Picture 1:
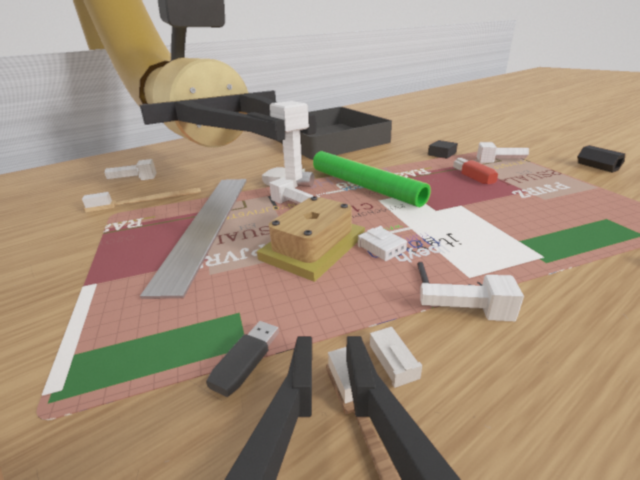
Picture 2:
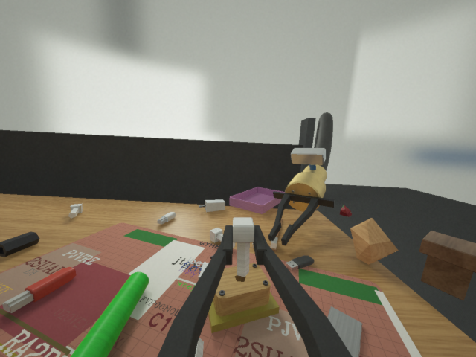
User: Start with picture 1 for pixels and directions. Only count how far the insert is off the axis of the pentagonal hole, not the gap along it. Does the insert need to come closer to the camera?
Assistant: Yes.
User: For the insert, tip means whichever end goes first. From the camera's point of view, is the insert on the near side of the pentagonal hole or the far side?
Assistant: The far side.
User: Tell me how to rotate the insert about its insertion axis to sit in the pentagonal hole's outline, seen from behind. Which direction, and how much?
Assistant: Counterclockwise, 18 degrees
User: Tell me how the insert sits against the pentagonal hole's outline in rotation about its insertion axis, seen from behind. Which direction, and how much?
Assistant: Clockwise, 18 degrees
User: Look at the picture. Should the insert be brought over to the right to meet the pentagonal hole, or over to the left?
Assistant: right
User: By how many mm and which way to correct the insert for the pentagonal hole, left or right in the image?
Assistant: 11 mm right
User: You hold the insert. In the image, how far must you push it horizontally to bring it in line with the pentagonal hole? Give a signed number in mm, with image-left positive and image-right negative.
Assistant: -11 mm
